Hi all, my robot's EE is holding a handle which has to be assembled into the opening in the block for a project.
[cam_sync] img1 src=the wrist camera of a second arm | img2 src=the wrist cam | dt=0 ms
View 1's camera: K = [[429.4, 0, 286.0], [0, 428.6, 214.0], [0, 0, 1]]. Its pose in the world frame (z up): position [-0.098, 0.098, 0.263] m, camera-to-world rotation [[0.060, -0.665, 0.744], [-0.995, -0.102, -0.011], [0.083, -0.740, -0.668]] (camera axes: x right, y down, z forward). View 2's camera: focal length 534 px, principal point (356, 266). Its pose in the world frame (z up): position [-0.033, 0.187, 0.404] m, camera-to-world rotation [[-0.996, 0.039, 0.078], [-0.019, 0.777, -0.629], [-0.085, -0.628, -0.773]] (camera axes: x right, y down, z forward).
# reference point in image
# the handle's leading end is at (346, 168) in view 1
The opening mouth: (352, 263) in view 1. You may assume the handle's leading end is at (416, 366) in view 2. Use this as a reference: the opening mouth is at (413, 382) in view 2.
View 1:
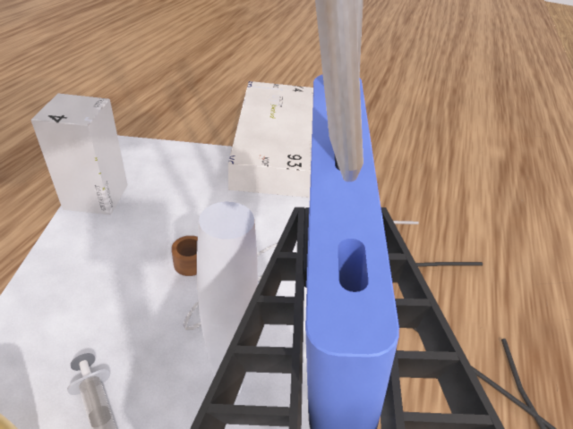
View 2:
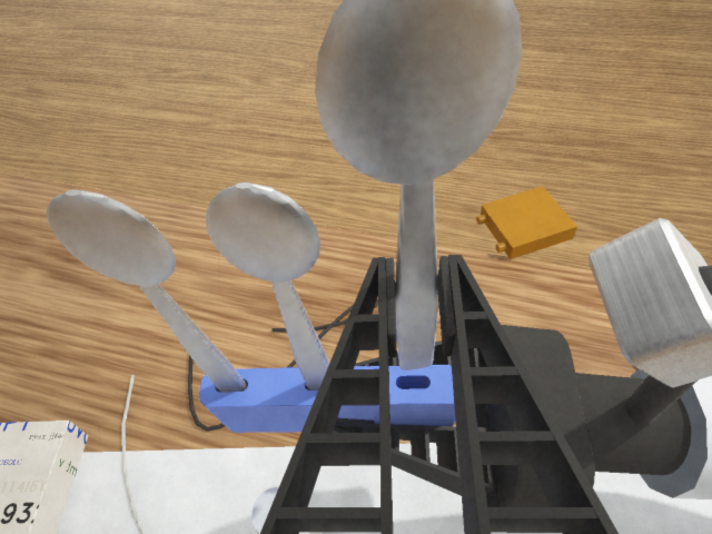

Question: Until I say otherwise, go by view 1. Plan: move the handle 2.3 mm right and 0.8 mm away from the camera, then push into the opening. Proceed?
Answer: No. Swing the handle's back end 6° right, pivoting on its leading end. Twist it 8° clockwise, as seen from its back end. Then make that move, and push it straight in.
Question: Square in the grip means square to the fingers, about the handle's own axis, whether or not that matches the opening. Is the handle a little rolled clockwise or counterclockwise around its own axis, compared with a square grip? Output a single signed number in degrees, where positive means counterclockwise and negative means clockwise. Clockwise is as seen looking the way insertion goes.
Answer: 9
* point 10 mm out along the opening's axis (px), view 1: (355, 229)
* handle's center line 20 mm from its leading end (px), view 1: (337, 50)
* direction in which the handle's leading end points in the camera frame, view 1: [0.15, 0.75, 0.64]
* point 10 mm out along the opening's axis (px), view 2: (413, 373)
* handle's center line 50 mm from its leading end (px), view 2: (416, 322)
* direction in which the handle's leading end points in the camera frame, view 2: [0.10, 0.43, 0.90]
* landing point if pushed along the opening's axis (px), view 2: (414, 387)
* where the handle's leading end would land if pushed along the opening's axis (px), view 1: (341, 265)
